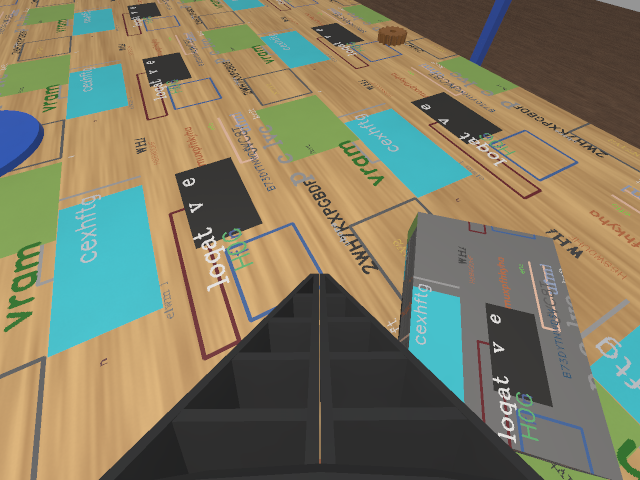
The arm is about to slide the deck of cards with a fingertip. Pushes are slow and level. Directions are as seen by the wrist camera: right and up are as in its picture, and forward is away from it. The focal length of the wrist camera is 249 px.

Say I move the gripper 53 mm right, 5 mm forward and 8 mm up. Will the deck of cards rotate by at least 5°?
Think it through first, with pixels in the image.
The push goes from (319, 284) to (435, 264).
In the image, it goes mostly right.
The center of mass is at (480, 316). Projected to the push's height, it's at (484, 313).
The push's line passes above the center of mass.
Pushing right, above the center of mass, turns it clockwise.
Answer: Yes

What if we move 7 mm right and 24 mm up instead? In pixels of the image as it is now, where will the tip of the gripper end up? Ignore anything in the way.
(334, 228)
